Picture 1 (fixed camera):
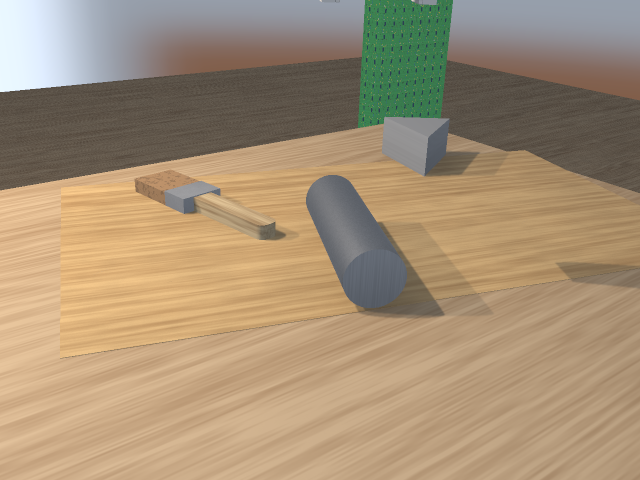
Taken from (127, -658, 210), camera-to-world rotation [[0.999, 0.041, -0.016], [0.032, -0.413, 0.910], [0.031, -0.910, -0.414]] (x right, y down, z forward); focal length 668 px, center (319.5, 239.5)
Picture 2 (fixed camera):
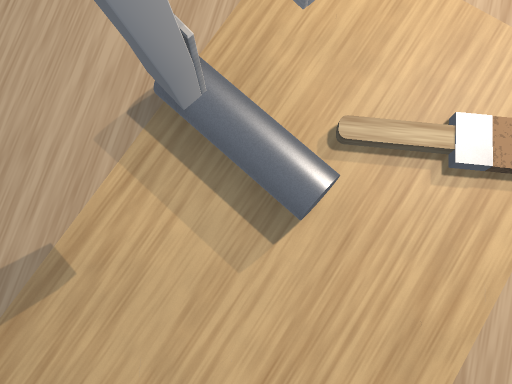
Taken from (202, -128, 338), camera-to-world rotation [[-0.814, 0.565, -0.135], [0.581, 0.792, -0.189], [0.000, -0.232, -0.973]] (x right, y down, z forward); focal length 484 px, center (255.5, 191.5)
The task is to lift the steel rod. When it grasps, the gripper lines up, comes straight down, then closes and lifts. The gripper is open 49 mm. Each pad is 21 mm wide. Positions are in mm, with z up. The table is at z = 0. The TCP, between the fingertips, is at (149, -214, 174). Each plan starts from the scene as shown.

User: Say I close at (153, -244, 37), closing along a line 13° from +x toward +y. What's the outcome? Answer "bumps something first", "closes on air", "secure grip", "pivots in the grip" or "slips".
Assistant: slips

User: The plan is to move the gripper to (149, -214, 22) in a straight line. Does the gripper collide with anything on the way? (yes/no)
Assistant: yes

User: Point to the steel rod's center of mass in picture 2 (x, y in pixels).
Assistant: (245, 133)
